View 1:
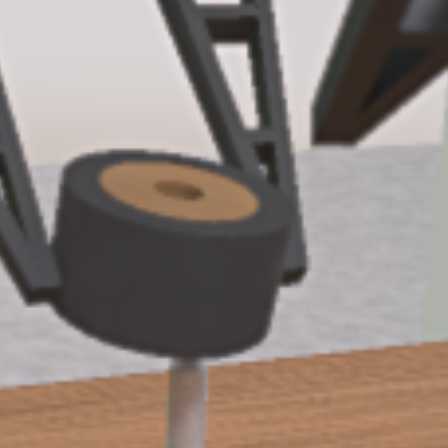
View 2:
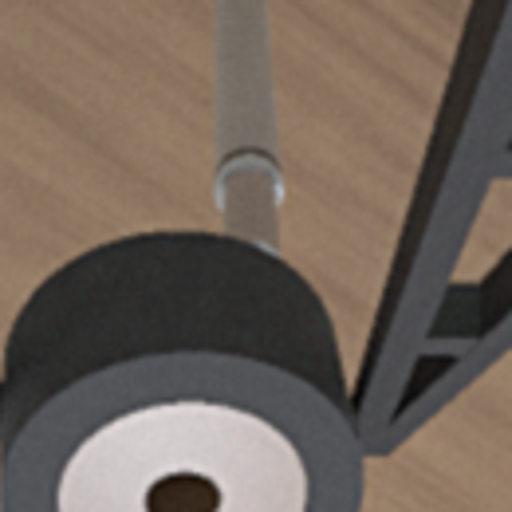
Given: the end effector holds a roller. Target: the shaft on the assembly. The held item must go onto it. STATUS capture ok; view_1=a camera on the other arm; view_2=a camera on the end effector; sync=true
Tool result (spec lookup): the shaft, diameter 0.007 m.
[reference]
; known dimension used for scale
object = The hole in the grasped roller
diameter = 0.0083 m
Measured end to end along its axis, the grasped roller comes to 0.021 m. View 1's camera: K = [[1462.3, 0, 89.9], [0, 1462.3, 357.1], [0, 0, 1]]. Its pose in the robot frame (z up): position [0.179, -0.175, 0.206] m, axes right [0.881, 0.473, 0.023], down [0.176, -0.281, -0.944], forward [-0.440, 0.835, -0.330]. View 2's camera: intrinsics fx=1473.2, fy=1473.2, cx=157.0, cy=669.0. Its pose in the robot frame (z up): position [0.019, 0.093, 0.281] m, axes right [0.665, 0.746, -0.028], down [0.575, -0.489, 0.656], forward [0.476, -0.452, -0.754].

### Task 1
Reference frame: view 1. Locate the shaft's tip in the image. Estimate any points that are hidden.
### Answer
[189, 356]

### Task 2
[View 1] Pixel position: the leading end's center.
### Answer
[156, 309]

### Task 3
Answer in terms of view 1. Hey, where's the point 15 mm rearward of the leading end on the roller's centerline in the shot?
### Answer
[172, 226]

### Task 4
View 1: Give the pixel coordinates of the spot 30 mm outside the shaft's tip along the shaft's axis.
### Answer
[197, 188]

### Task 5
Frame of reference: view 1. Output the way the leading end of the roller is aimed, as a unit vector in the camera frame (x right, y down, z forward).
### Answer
[-0.15, 0.89, 0.43]

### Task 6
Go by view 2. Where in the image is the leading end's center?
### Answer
[170, 372]

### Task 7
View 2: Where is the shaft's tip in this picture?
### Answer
[252, 276]

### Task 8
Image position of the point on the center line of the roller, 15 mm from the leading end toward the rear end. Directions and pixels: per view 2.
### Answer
[179, 460]

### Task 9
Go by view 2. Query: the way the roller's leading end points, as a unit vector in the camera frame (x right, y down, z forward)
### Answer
[-0.05, -0.76, 0.64]

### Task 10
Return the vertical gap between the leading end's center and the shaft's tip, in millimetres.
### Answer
11.3

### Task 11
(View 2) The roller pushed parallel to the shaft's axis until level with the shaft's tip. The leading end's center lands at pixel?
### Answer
[172, 324]

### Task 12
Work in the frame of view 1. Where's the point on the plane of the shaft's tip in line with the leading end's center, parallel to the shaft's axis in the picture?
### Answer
[153, 373]

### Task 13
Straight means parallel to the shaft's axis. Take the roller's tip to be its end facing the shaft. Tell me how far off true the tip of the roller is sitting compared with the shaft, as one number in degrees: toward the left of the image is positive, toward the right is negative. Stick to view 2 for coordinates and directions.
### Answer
4°

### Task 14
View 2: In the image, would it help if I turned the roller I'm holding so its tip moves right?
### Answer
Yes

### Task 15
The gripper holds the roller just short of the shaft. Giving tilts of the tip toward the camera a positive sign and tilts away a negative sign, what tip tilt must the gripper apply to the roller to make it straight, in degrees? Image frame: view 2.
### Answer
-9°

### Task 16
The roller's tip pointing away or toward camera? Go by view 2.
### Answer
toward

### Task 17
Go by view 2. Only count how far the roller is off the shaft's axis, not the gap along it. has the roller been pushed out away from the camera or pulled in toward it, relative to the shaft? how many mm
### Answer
pushed out away from the camera, 6.0 mm

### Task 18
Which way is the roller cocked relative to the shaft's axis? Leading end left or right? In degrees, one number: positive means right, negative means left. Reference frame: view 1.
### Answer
-8

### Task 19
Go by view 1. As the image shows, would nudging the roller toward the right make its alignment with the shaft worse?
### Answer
No

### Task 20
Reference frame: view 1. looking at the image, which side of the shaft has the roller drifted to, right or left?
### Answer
left
